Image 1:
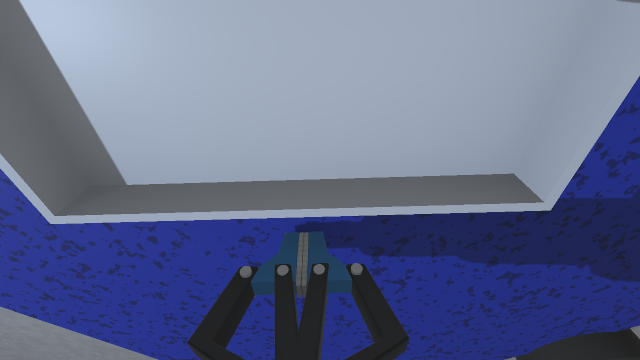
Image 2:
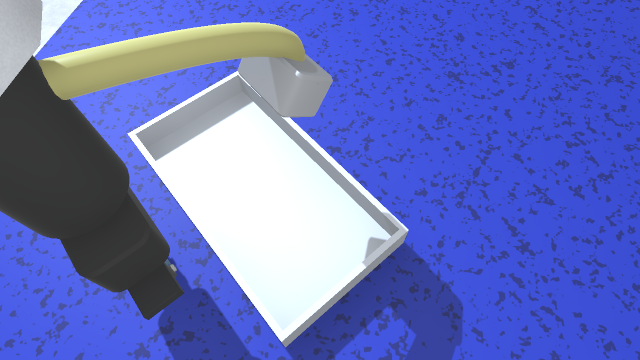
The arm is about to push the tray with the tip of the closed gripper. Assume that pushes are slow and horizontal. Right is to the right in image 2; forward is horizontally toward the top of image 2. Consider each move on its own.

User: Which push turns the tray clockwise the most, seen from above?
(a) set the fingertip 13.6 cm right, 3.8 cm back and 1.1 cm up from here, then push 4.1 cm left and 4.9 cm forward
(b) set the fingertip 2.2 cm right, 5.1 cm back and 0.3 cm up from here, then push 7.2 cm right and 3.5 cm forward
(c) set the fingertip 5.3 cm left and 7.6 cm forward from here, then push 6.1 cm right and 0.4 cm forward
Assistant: (c)
